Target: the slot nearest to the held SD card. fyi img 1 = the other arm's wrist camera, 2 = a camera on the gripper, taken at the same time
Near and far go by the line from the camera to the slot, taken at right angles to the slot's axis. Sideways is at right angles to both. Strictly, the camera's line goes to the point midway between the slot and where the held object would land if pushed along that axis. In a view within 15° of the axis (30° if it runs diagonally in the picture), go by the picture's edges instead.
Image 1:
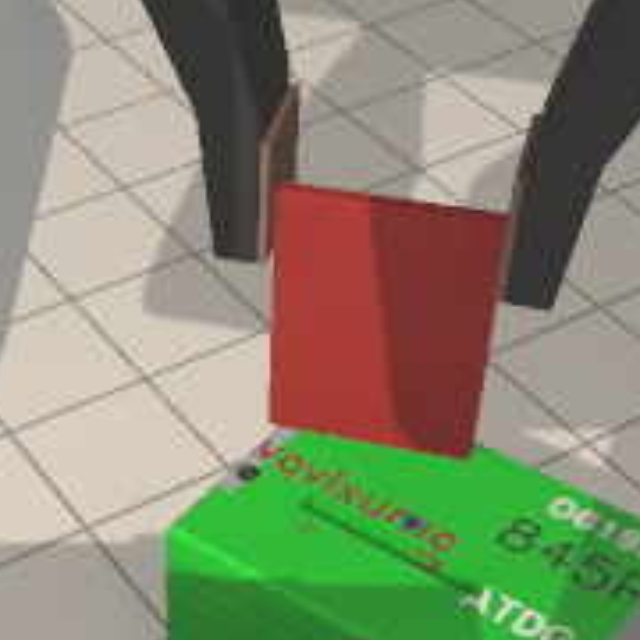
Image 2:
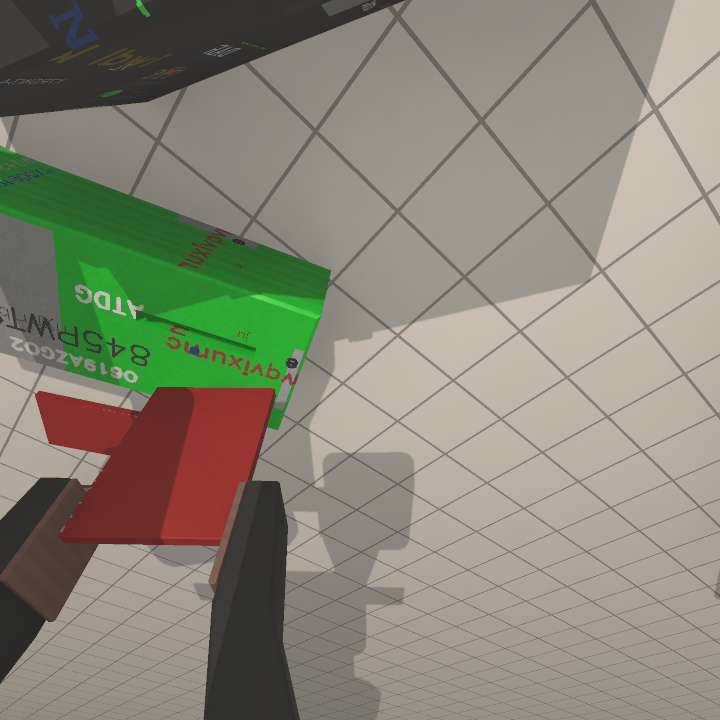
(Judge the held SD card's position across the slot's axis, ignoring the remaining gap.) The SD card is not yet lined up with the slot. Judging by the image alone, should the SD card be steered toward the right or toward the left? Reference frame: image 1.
Toward the right
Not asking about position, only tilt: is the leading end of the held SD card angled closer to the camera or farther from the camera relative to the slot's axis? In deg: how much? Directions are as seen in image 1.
0 deg
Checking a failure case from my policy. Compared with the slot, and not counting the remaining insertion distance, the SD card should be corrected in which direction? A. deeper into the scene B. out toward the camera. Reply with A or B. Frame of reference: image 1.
B
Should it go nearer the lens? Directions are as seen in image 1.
Yes
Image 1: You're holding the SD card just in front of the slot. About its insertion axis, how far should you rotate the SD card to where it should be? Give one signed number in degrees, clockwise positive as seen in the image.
+21°
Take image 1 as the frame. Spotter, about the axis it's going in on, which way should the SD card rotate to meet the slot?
Clockwise
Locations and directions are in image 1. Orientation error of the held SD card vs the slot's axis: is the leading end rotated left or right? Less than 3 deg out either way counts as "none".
none
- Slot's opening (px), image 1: (391, 544)
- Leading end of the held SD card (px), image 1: (368, 437)
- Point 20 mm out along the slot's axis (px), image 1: (410, 414)
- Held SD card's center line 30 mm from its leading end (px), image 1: (390, 218)
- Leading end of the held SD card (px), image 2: (217, 390)
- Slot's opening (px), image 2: (197, 334)
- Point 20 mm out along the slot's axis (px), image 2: (153, 398)
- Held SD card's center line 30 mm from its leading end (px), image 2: (152, 528)
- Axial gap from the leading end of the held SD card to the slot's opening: 8.3 mm
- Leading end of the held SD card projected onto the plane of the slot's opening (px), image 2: (229, 366)
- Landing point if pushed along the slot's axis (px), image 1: (362, 488)
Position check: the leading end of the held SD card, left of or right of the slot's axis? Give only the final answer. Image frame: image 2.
Right
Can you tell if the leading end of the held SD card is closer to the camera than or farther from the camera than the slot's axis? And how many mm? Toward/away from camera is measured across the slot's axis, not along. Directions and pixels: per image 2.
Farther, 3.7 mm
